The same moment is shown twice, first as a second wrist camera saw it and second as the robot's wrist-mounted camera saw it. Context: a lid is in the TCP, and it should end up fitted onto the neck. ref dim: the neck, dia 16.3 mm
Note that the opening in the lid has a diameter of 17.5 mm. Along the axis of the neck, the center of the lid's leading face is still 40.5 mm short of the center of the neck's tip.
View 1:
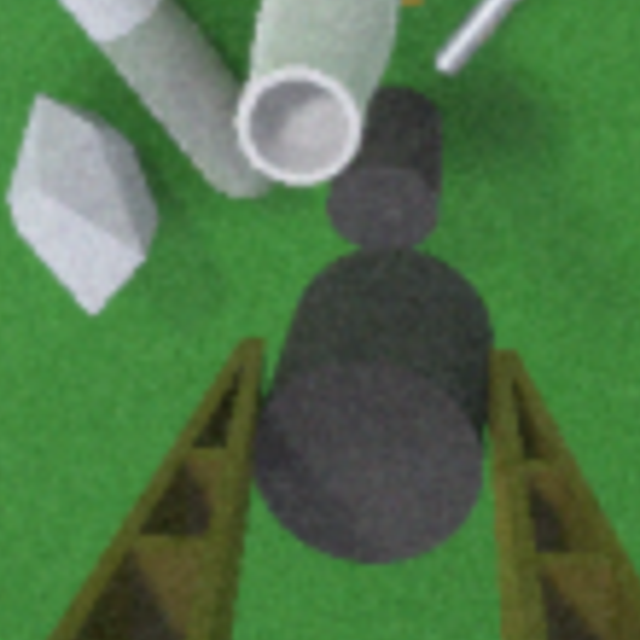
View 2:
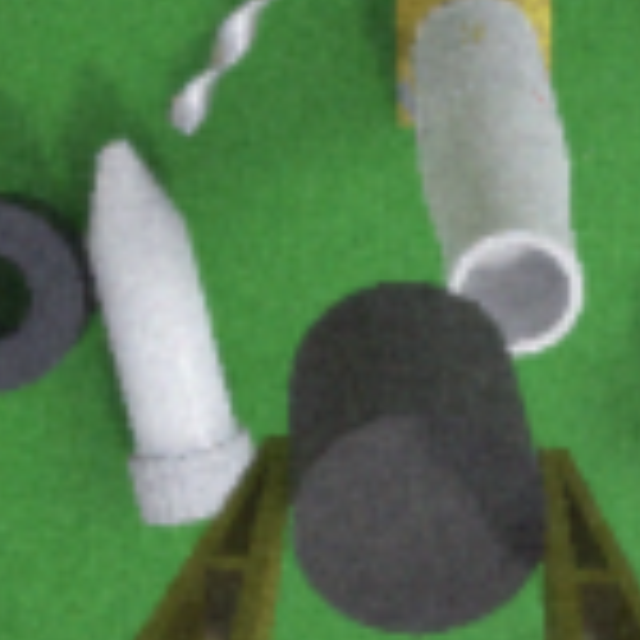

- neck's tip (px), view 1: (298, 127)
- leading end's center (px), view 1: (392, 337)
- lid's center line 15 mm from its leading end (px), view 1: (378, 404)
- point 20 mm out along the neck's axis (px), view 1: (281, 186)
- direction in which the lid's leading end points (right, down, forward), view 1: [0.11, -0.37, 0.92]
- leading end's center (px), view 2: (402, 381)
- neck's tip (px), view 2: (515, 294)
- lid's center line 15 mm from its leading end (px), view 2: (411, 457)
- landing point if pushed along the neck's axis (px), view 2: (396, 225)
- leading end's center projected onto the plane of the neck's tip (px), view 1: (408, 194)
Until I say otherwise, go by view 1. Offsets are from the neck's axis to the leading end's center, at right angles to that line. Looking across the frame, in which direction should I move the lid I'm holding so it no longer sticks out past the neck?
To the left.
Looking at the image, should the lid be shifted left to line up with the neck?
Yes
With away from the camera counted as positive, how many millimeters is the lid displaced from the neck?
6 mm
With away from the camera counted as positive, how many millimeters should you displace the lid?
-6 mm
